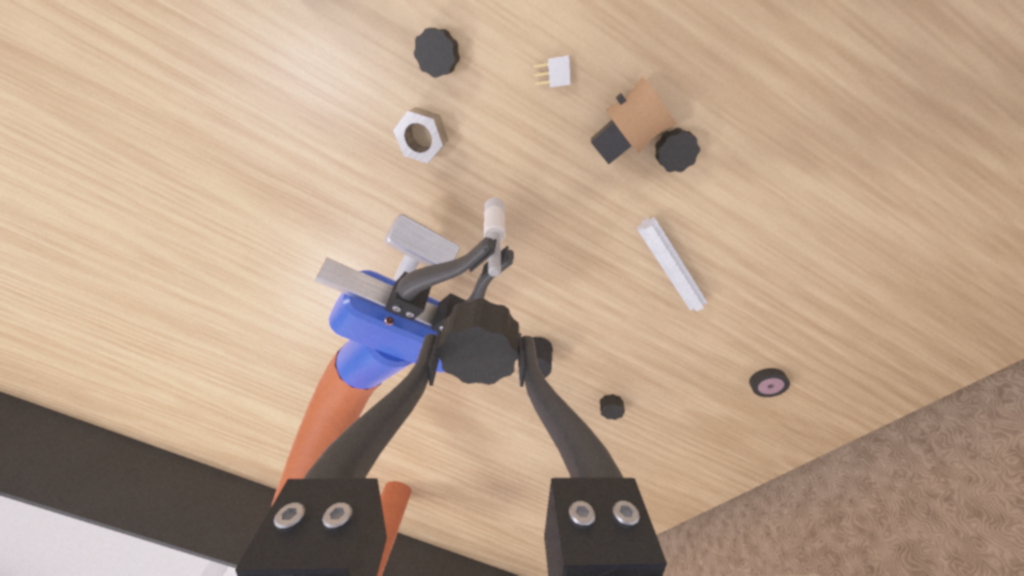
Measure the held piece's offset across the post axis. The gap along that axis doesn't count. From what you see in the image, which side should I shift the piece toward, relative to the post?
The right

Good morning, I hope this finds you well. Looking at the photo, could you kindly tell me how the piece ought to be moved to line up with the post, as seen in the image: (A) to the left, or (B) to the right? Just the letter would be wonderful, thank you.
B

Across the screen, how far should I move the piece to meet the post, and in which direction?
4.5 mm to the right

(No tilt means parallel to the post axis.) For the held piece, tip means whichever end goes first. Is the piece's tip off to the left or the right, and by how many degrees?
The right, 5°

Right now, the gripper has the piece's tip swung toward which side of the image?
Right

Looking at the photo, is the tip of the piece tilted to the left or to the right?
To the right.

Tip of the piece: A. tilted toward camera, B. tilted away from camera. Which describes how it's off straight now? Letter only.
B

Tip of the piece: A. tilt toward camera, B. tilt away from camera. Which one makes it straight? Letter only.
A
